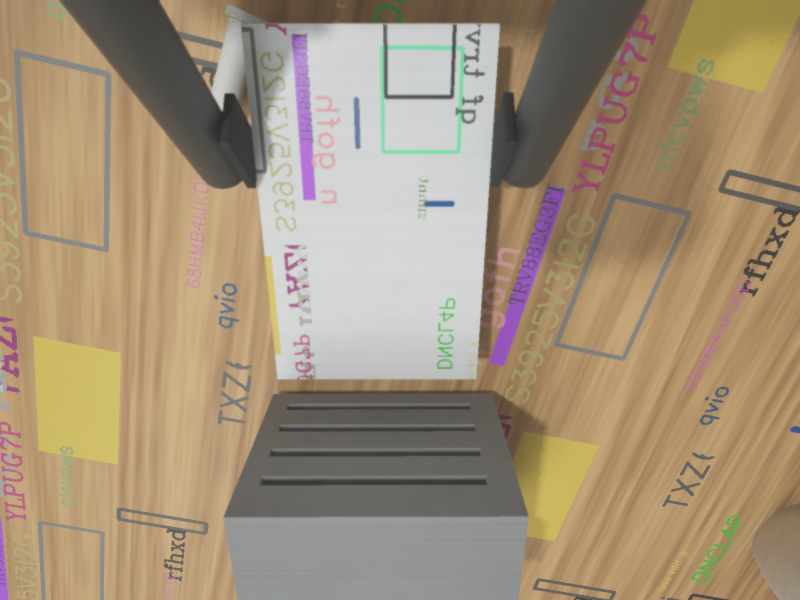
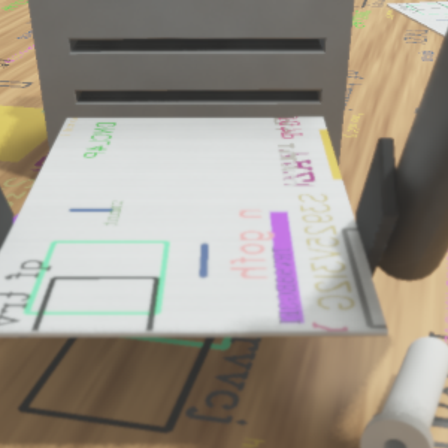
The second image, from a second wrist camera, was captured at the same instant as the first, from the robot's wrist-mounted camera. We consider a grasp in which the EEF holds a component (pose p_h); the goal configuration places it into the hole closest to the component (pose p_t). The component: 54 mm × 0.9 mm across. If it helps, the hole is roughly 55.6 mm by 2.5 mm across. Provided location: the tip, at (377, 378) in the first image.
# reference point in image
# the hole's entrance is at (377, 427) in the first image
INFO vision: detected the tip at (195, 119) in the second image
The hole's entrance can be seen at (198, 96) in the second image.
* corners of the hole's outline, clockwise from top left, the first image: (280, 425), (474, 424), (475, 430), (278, 430)
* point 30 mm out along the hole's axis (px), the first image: (375, 333)
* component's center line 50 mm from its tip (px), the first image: (373, 195)
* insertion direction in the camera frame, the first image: [0.00, 0.92, 0.38]
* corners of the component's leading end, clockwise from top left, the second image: (73, 117), (316, 117), (316, 121), (74, 122)
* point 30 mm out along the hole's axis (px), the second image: (194, 141)
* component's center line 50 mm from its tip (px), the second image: (185, 217)
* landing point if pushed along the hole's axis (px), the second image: (197, 97)
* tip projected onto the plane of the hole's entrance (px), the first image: (378, 427)
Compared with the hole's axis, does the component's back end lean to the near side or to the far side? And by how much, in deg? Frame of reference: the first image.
0°
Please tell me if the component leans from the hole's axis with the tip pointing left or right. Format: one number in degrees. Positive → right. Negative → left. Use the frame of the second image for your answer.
0
